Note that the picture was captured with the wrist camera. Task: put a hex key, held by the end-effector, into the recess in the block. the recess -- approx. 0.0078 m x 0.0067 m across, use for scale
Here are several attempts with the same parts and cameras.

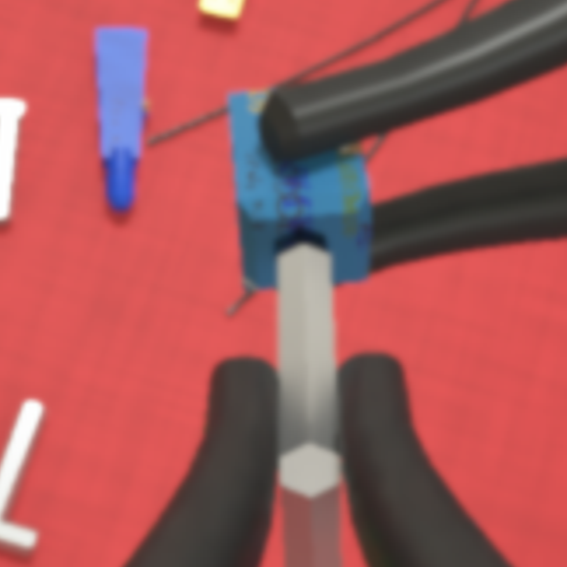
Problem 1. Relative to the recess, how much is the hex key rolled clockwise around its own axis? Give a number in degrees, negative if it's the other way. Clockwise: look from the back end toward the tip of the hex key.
0
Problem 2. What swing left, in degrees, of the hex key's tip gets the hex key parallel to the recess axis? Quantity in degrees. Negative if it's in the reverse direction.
4
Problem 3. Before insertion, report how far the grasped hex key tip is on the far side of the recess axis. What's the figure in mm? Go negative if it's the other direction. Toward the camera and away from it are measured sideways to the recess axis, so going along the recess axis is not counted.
-3.6
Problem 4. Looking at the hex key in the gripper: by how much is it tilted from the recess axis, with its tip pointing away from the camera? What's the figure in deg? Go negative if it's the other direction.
2

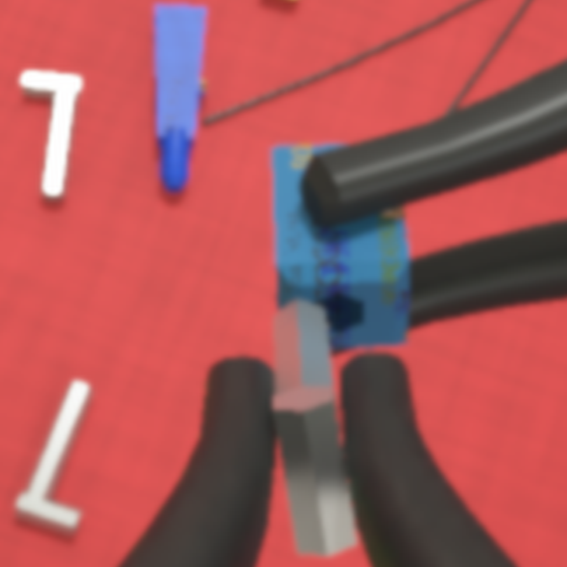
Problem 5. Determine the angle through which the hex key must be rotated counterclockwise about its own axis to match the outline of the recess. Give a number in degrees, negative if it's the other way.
-7
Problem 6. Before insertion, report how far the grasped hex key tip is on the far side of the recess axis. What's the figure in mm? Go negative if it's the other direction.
-0.2
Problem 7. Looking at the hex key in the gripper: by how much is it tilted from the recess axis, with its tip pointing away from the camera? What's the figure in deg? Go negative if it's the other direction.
31

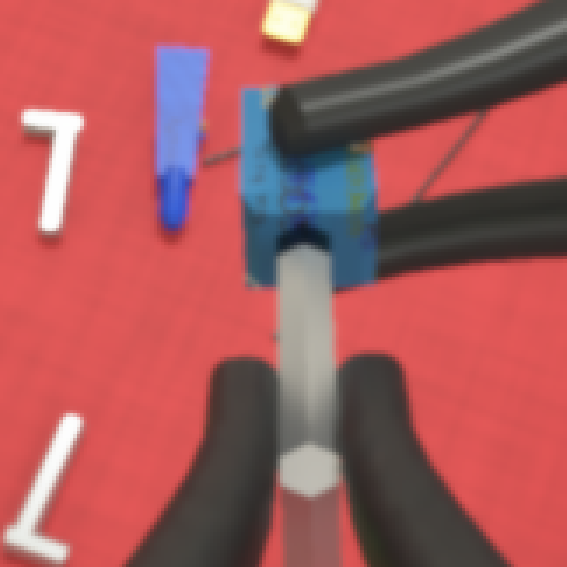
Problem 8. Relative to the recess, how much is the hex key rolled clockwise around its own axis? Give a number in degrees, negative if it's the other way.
0
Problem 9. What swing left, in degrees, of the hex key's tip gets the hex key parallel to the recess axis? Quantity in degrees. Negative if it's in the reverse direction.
0
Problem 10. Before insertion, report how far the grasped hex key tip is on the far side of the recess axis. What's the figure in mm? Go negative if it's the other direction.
0.0
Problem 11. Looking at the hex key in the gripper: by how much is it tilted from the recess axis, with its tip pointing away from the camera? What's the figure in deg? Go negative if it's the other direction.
0

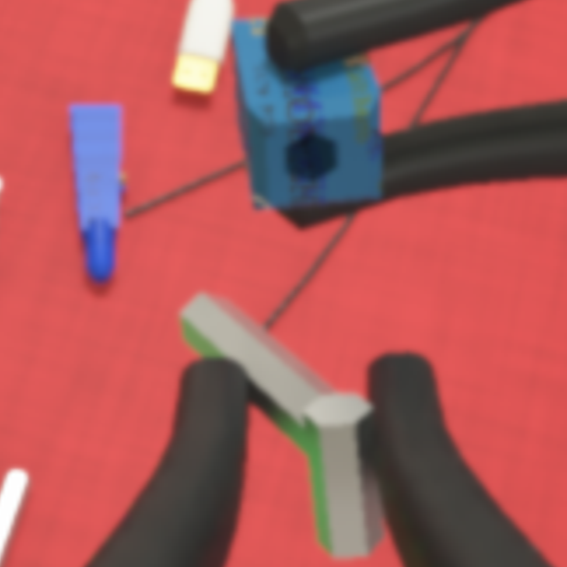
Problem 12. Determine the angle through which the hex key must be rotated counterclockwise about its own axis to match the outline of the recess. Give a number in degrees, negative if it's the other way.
0
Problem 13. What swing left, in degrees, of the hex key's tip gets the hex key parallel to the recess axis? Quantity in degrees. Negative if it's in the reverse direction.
-21
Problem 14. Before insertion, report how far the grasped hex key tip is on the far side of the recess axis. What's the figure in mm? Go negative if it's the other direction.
12.2
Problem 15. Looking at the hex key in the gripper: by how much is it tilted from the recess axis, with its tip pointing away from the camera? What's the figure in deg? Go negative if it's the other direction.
12

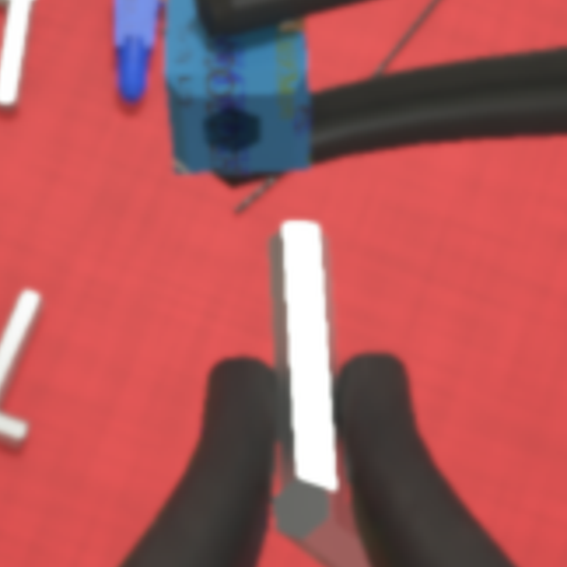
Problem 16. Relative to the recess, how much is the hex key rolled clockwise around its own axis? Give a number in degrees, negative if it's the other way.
-24
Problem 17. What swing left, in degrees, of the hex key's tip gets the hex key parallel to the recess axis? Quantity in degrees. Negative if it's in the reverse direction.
-1
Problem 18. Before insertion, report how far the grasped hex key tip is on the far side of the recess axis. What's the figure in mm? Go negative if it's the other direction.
10.5
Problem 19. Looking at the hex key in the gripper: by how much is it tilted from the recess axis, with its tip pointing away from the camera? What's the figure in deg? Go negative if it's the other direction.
-12

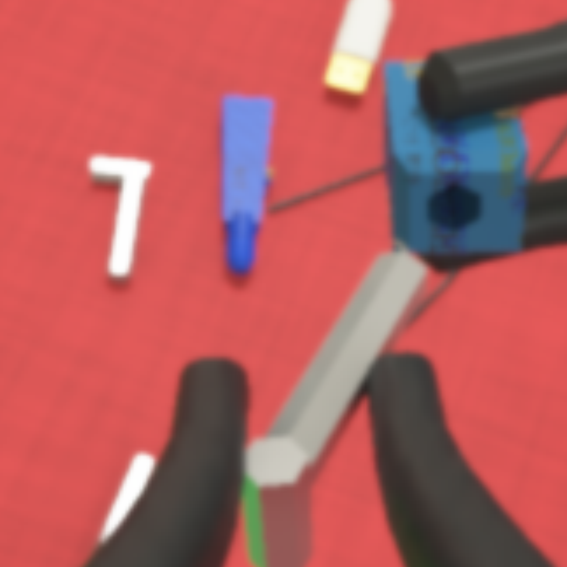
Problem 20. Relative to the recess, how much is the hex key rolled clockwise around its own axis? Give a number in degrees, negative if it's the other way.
0
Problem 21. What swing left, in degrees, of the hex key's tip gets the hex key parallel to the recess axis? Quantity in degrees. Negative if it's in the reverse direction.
27
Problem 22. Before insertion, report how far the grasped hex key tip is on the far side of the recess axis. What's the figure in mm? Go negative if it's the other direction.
0.8
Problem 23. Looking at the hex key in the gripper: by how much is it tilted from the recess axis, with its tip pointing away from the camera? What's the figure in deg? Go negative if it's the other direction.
-1
